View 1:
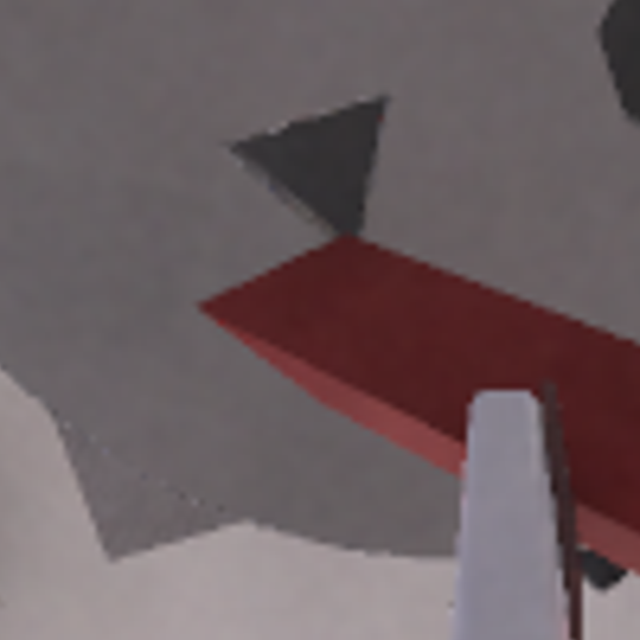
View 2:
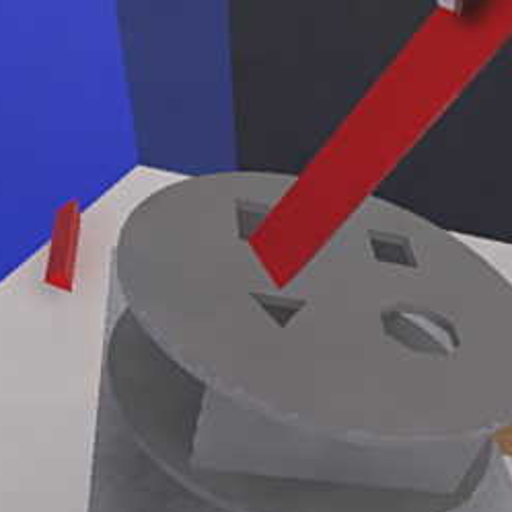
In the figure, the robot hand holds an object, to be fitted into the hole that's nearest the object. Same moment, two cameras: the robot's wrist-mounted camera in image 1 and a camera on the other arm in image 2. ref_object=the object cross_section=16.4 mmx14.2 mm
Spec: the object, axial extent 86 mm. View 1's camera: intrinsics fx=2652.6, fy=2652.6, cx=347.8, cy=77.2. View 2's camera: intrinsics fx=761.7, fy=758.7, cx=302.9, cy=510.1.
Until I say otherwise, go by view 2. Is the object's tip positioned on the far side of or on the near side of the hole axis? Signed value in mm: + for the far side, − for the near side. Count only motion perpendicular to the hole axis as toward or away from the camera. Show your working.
View 2: tip at (274, 268), hole at (279, 305)
View 1: tip at (288, 314), hole at (322, 167)
Let g be the gap along the axis, d the offset away from view 2's camera, and s the offset to the right in view 2
s ≈ -3.5 mm
In view 2 it looks 8.1 mm out along the axis: 0.85 g + 0.53 d + 0.01 s = 8.1
In view 1 it looks 14.1 mm out along the axis: 0.28 g - 0.94 d - 0.18 s = 14.1
Solving: g = 15.6 mm, d = -9.7 mm
=> -9.7
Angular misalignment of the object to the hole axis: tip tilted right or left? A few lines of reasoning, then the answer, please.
Tip at (274, 268)
50 mm back along its center line: (421, 99)
If it were straight, that would be at (333, 50)
The difference has a component of 100.6 px right
At about 4.87 px/mm, that's 100.6 / 4.87 = 20.7 mm
Its tail end leans asin(20.7 / 50) = 24° that way, so its tip points left
=> left
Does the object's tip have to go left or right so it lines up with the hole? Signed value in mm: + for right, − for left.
3.5
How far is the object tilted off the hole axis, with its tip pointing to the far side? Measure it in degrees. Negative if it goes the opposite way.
-7
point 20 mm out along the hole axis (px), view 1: (315, 229)
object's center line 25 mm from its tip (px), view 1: (394, 364)
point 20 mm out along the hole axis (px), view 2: (297, 238)
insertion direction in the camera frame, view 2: [-0.26, 0.65, 0.72]
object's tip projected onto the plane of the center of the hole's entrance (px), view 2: (261, 320)
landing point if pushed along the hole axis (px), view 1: (295, 261)
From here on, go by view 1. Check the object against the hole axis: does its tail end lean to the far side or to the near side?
near side
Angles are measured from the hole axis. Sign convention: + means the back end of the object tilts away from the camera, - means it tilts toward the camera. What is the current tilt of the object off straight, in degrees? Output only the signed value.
-12
